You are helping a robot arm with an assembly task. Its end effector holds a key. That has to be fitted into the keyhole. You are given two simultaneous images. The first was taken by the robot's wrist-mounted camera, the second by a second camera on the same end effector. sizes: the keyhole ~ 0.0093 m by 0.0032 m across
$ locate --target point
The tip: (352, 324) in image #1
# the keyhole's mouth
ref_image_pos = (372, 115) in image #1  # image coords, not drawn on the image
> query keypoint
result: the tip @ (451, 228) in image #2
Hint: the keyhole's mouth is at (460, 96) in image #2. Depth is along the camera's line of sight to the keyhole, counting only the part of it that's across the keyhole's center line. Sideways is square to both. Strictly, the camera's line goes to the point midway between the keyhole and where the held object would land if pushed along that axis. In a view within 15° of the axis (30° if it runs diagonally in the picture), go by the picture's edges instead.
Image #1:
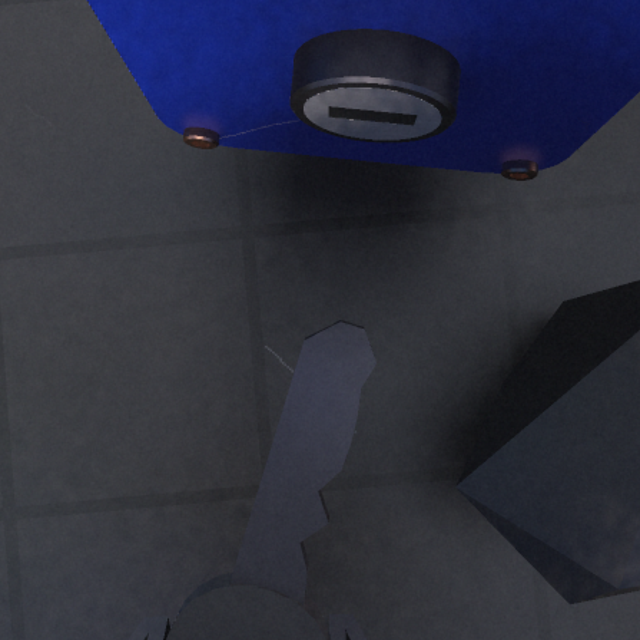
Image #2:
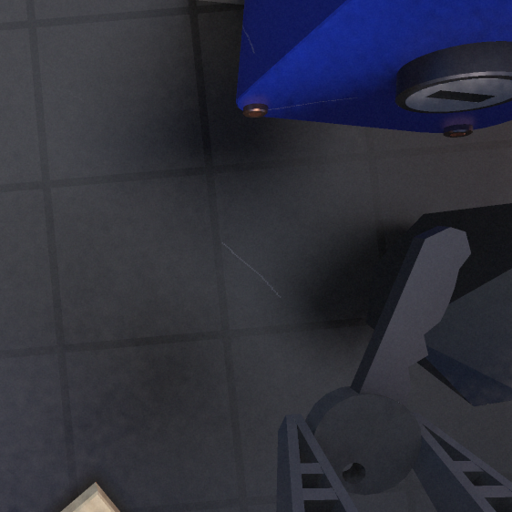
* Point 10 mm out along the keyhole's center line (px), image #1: (362, 208)
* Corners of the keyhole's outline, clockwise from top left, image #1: (328, 105), (417, 114), (413, 125), (328, 116)
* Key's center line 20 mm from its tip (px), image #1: (297, 498)
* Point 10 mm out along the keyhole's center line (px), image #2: (456, 155)
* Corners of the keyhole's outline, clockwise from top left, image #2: (424, 97), (440, 89), (496, 95), (479, 102)
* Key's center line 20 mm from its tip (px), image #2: (403, 339)
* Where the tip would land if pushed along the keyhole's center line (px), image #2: (460, 96)
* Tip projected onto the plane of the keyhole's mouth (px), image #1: (373, 115)
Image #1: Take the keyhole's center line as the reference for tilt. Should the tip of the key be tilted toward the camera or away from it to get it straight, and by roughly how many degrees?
Away from the camera, 10°
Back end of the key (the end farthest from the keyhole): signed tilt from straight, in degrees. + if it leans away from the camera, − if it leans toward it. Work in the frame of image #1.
10°
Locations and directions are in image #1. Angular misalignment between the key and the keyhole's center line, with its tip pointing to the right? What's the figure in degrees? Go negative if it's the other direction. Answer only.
12
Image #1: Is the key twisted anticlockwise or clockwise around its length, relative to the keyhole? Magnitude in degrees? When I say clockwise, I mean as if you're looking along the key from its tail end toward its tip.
0 deg
